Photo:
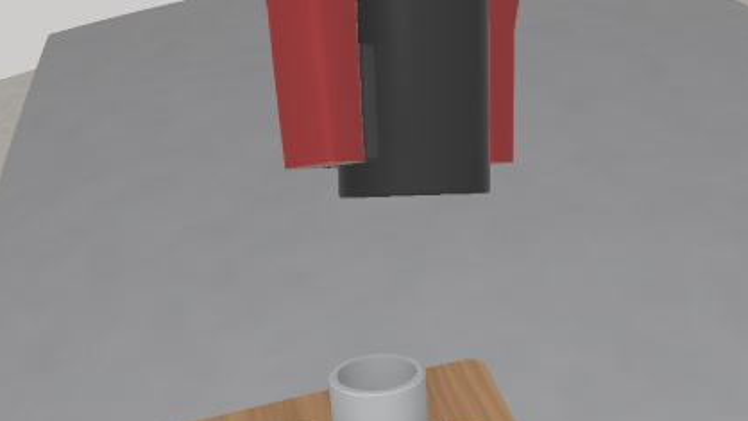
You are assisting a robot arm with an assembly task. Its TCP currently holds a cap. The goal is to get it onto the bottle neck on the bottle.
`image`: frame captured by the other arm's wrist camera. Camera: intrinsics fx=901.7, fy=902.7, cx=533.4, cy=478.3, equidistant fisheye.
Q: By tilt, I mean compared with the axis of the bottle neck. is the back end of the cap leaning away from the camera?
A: yes
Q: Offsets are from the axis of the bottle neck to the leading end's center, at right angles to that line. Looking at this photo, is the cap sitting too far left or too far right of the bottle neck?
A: It's sitting too far right.
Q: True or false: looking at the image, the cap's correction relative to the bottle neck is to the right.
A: False
